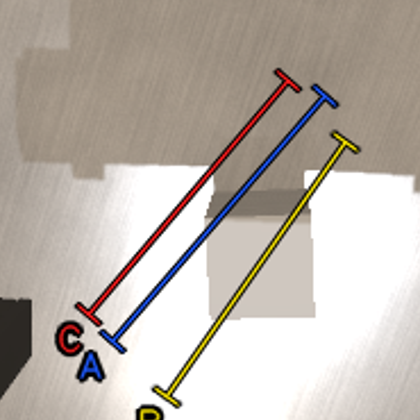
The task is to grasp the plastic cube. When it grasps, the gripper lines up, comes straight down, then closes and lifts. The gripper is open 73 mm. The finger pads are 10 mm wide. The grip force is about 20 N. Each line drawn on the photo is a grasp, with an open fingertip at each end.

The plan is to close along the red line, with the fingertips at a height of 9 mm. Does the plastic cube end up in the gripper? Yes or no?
No
